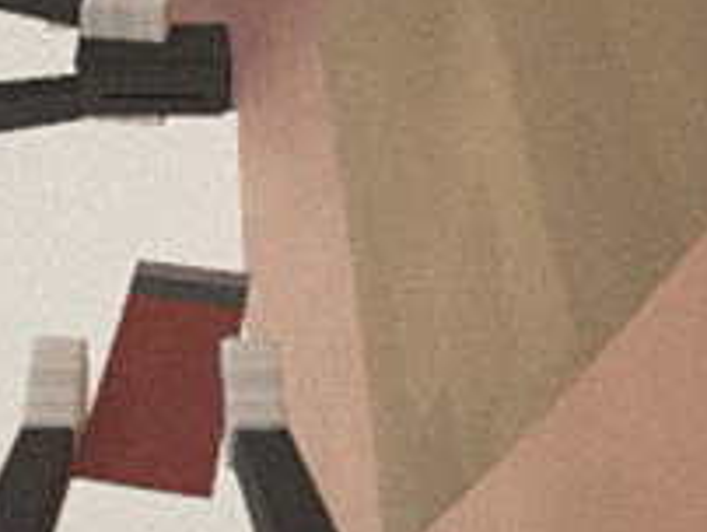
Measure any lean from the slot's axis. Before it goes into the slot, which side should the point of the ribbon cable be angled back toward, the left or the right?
It should be angled back toward the left.

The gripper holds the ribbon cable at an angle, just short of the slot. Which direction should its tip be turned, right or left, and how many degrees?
Left, 11.0 degrees

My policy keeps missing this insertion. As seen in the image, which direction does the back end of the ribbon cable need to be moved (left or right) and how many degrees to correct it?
Right, 11.0 degrees

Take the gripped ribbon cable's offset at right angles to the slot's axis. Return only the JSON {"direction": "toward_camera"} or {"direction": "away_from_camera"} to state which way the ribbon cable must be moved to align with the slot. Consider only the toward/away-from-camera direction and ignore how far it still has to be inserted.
{"direction": "toward_camera"}

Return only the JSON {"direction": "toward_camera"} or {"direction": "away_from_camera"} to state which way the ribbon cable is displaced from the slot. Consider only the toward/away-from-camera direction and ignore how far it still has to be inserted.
{"direction": "away_from_camera"}

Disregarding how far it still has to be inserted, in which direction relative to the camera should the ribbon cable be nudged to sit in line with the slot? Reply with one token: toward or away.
toward

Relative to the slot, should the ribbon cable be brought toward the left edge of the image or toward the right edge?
It should be brought toward the left edge.

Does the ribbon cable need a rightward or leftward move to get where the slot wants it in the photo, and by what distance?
Leftward, 8 mm
